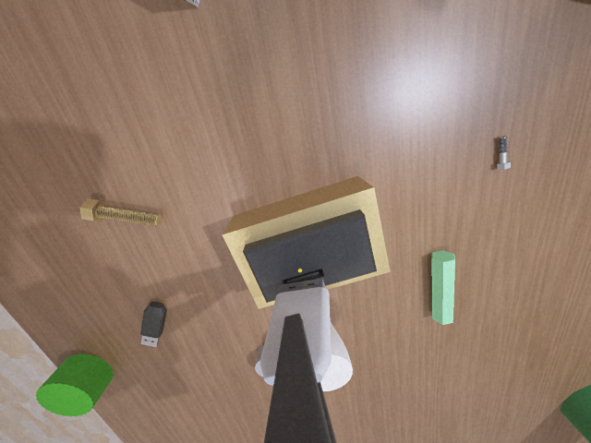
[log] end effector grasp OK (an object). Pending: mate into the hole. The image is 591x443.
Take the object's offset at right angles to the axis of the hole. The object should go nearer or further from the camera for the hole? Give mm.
Nearer, 1.3 mm.
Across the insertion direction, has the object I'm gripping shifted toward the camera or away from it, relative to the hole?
It has shifted away from the camera.
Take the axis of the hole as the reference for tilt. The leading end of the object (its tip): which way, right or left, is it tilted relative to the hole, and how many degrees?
Right, 8.5°
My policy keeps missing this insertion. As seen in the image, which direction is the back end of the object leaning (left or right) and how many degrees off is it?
Left, 8.5 degrees
